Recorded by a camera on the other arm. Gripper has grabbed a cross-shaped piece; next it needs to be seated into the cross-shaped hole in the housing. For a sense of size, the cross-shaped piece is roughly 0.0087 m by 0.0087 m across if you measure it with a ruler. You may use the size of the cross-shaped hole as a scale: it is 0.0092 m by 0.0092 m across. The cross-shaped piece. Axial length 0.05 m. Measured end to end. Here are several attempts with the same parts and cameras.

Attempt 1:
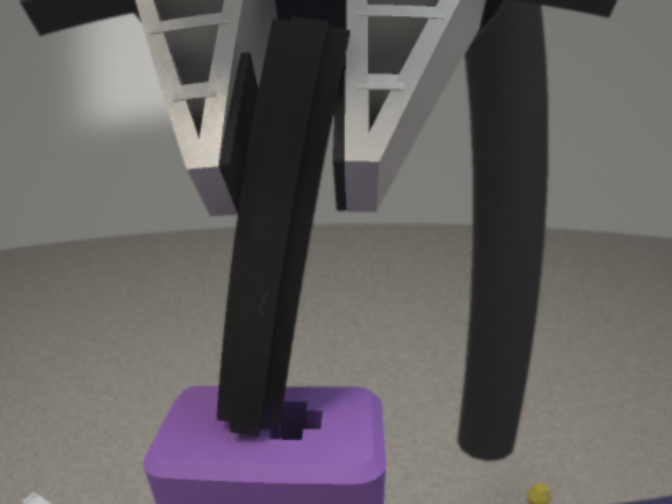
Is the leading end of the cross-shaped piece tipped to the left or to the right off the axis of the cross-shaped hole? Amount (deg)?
Left, 12 degrees
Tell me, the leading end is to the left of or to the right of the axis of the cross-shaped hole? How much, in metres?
Left, 0.0054 m
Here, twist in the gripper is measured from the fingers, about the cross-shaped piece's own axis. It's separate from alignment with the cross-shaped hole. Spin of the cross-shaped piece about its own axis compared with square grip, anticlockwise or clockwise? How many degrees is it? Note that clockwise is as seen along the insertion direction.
Anticlockwise, 2 degrees
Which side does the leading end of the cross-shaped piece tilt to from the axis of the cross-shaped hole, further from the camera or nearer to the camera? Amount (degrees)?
Nearer, 3 degrees
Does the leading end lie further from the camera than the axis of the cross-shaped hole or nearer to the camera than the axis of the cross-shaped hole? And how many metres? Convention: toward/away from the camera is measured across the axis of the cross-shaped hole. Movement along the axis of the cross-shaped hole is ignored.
Nearer, 0.0002 m
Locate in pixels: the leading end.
[249, 418]
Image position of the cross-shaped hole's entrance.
[289, 419]

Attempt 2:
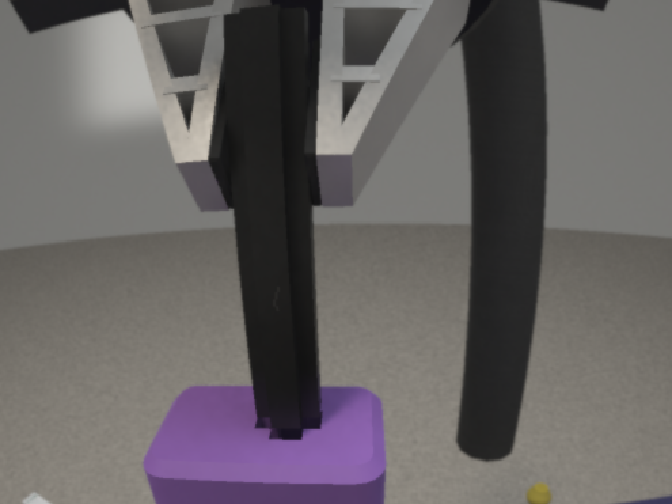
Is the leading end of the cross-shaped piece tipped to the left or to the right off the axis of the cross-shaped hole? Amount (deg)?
0 degrees
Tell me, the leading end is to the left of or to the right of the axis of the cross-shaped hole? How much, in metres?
Right, 0.0002 m
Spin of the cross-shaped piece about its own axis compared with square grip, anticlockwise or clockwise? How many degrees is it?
0 degrees
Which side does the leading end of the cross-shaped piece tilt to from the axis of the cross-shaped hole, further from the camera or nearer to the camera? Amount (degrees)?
0 degrees
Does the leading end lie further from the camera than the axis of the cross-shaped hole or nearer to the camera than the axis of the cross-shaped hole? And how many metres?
Further, 0.0002 m
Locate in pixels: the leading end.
[289, 409]
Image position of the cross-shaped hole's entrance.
[289, 419]

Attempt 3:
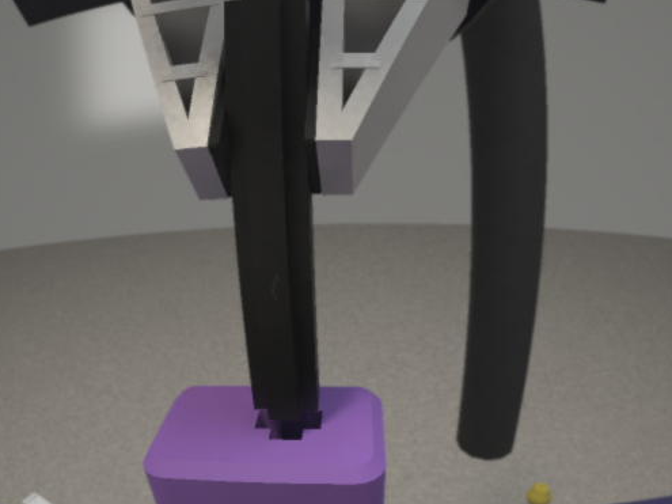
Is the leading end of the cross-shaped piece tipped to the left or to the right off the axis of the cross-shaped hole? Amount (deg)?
0 degrees
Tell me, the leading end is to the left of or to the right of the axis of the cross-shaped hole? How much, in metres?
0.0000 m
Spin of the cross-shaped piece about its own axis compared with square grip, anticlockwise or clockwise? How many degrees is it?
0 degrees
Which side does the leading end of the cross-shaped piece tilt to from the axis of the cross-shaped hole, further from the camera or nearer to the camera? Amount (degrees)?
0 degrees
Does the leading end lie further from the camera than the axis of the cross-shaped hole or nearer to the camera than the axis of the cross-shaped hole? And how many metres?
0.0000 m
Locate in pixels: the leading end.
[287, 401]
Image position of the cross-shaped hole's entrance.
[289, 419]

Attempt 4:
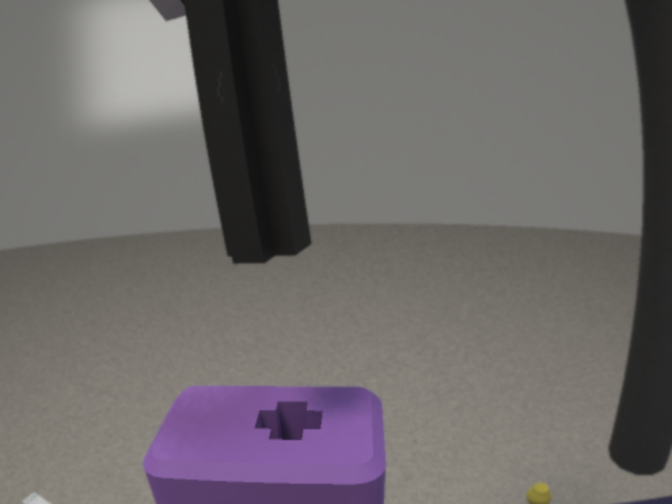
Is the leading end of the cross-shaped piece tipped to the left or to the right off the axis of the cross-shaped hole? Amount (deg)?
Right, 6 degrees
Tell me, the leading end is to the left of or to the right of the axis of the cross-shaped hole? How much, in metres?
Left, 0.0008 m
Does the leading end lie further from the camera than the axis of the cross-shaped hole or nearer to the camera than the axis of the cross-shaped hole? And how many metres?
Nearer, 0.0041 m
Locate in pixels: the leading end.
[269, 250]
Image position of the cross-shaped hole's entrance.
[289, 419]

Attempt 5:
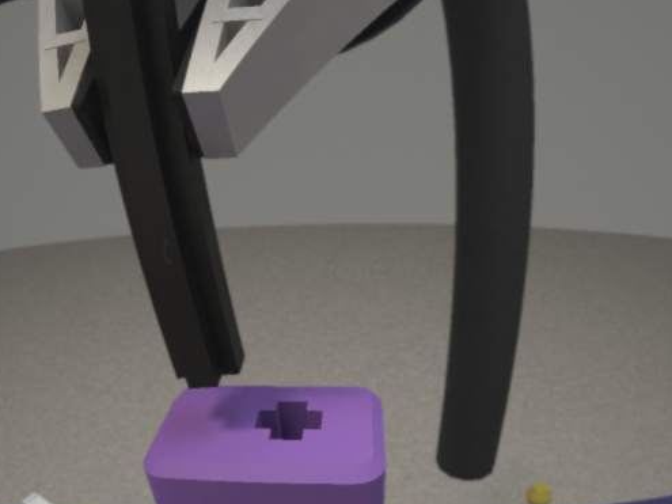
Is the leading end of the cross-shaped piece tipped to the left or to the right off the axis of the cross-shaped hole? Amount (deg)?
Right, 6 degrees
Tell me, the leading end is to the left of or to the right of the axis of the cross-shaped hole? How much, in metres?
Left, 0.0096 m
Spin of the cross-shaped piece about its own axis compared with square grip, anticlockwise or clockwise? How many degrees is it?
0 degrees
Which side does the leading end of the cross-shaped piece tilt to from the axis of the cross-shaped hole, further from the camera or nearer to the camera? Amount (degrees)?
Further, 4 degrees
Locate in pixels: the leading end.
[211, 367]
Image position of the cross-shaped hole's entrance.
[289, 419]
